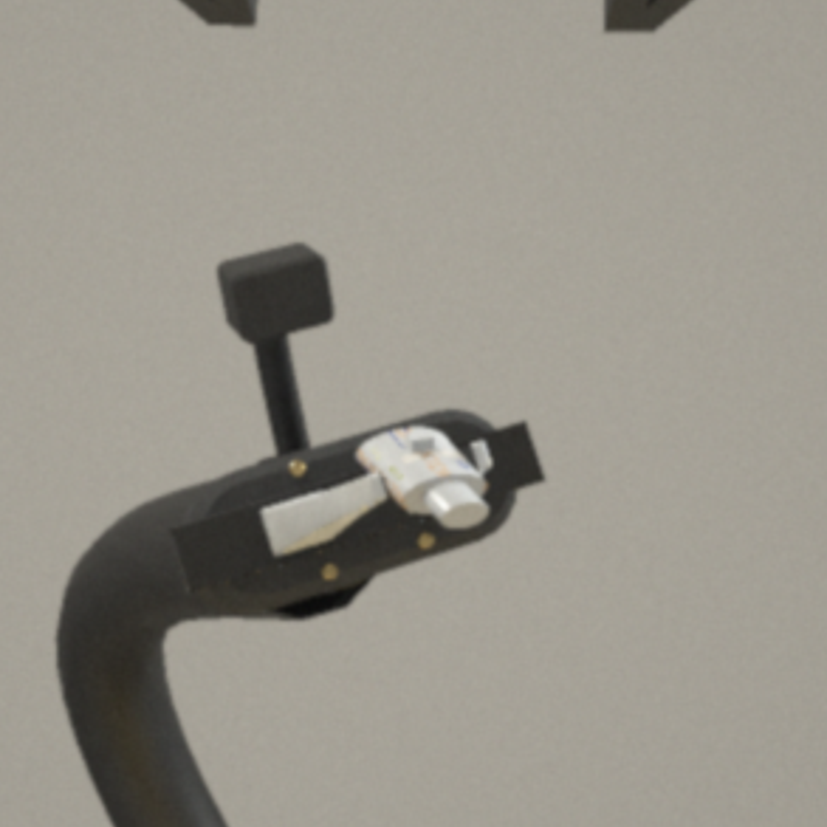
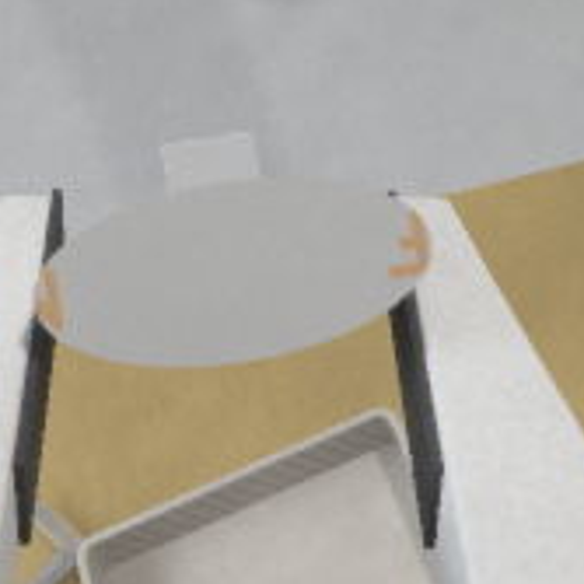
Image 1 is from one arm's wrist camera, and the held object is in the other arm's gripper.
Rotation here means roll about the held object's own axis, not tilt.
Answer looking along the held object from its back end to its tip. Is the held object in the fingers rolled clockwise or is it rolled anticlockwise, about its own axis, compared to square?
anticlockwise
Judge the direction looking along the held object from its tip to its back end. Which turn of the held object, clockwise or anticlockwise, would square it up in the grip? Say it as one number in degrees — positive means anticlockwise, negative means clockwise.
9
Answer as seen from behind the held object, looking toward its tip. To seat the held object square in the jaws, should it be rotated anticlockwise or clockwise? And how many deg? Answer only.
clockwise, 9 deg
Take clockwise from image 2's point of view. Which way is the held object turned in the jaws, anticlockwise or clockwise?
anticlockwise
